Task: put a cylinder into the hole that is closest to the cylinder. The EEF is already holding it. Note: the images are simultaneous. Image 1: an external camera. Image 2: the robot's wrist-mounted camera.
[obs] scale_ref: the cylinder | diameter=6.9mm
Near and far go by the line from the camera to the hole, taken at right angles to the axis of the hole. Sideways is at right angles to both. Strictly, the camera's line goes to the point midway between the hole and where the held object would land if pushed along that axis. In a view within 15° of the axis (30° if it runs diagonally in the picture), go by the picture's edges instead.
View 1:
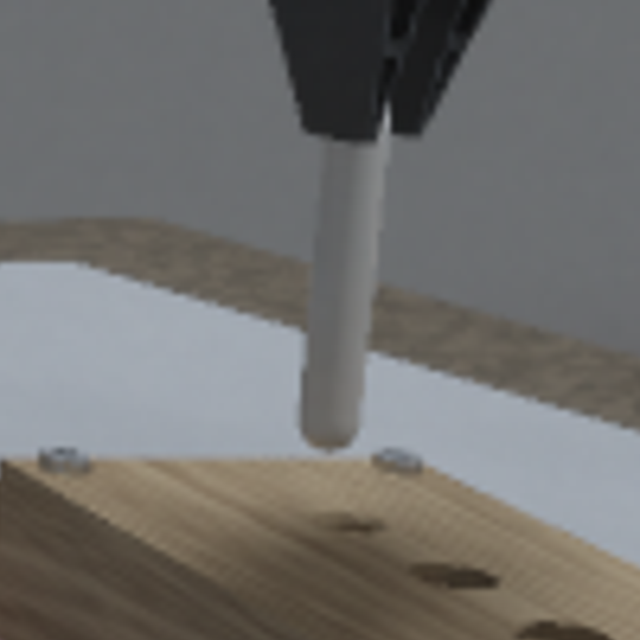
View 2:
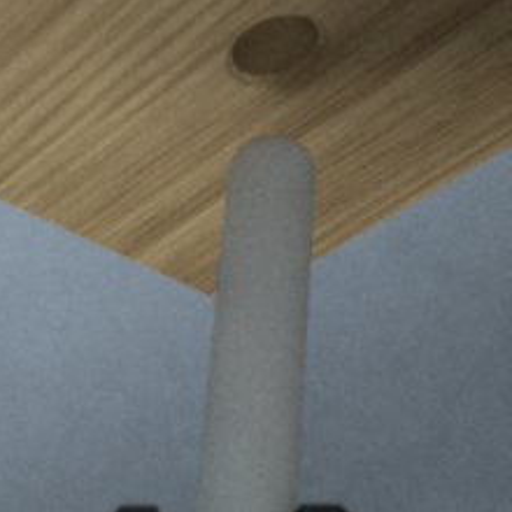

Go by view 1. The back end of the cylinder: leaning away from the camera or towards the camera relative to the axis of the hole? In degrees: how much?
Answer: 17° away
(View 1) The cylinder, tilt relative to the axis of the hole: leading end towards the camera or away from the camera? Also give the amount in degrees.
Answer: 17° towards
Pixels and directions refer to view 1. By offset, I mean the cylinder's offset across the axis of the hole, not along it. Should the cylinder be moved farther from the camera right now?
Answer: No
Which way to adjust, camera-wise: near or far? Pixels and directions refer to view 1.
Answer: Near.
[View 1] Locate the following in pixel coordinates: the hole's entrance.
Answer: (349, 522)
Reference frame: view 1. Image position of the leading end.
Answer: (326, 452)
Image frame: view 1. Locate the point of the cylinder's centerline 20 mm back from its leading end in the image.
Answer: (343, 267)
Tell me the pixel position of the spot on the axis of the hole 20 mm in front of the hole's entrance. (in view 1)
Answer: (372, 340)
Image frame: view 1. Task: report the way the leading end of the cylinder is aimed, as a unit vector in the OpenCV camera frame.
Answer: [-0.10, 1.00, 0.03]
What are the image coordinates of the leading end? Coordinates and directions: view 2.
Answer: (274, 142)
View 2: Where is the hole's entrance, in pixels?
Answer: (277, 52)
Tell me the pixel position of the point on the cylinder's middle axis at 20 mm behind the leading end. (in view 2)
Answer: (257, 349)
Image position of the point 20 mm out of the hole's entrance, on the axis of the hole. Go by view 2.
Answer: (342, 234)
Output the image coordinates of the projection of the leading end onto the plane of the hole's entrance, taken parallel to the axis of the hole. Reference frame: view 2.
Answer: (255, 85)
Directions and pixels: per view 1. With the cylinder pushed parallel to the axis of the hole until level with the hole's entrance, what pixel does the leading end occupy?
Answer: (318, 513)
